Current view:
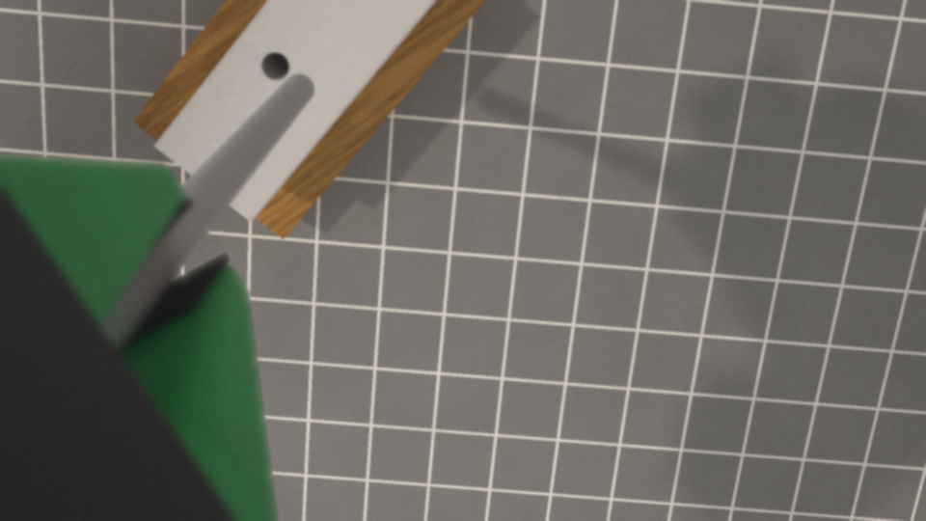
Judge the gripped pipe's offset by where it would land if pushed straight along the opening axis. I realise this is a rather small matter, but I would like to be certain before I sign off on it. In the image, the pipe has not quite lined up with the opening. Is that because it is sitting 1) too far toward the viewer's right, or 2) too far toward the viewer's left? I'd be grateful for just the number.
1
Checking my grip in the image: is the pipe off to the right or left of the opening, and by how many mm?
Right, 9.8 mm
